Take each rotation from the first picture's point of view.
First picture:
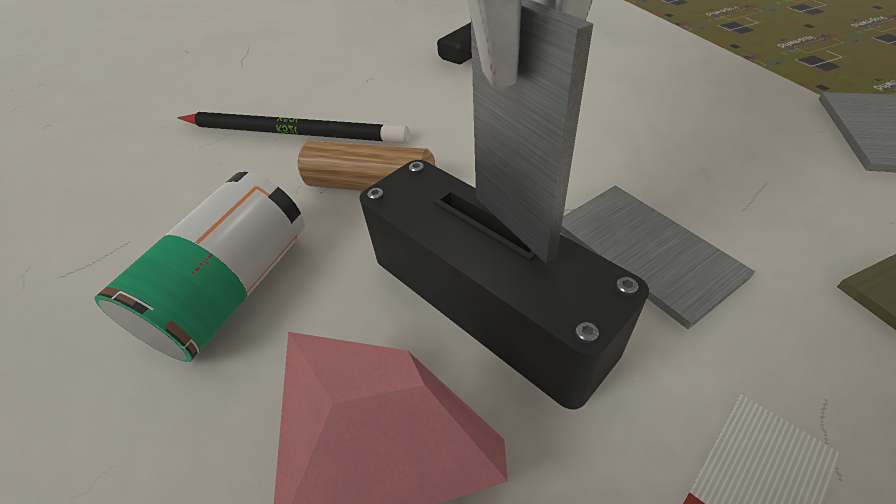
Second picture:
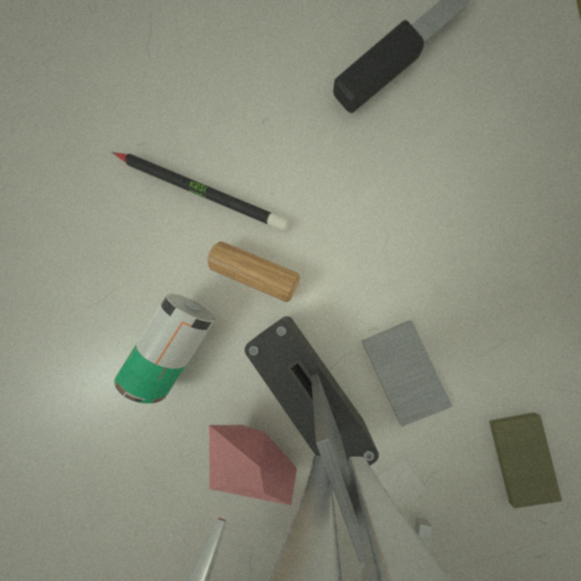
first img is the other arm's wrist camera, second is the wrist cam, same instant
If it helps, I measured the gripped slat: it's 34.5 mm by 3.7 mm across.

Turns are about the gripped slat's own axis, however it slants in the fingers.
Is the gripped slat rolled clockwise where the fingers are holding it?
No
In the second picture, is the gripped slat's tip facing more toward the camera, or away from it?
Away
